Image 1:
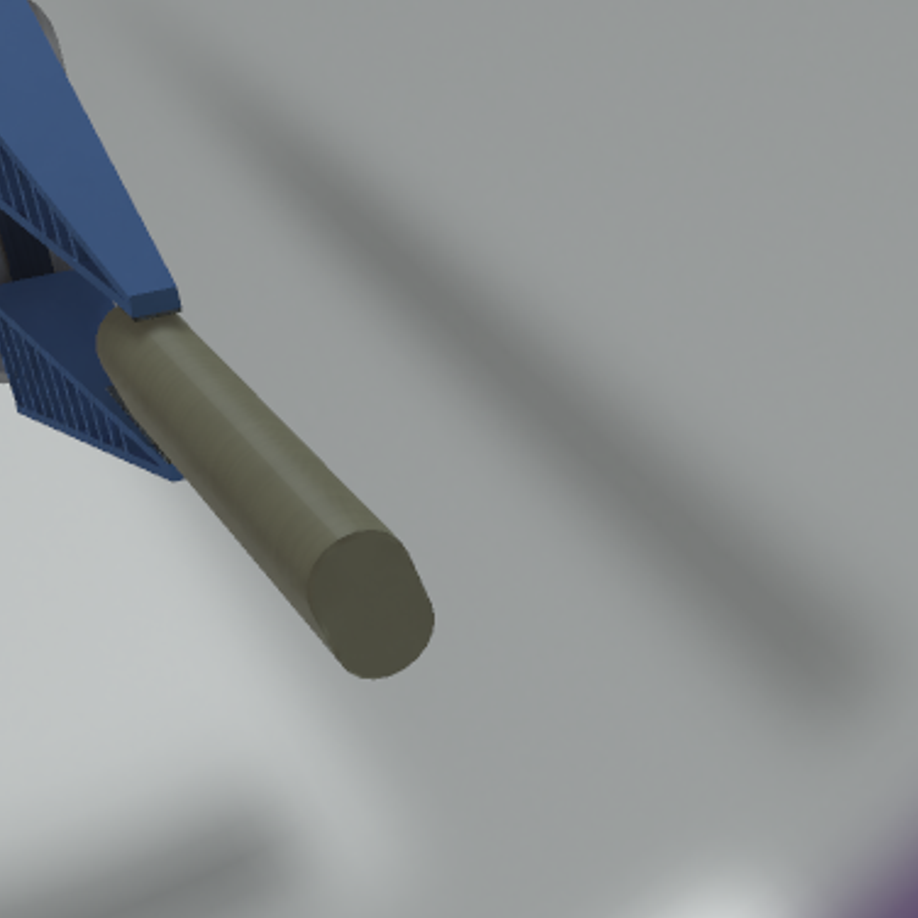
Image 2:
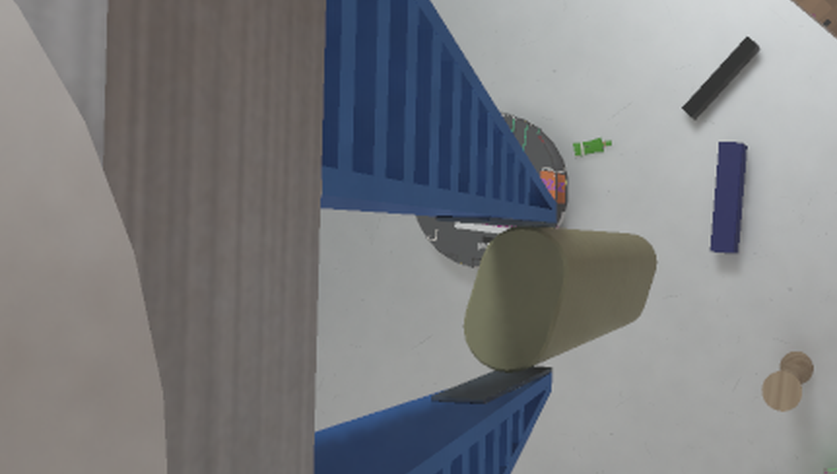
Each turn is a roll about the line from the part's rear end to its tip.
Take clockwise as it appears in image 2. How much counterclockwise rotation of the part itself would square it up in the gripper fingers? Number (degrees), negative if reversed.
16
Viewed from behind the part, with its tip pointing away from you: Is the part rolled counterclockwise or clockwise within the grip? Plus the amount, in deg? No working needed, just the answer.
Clockwise, 16°
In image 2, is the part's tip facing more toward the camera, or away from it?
Away
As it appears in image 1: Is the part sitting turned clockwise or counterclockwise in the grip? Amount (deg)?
Counterclockwise, 16°
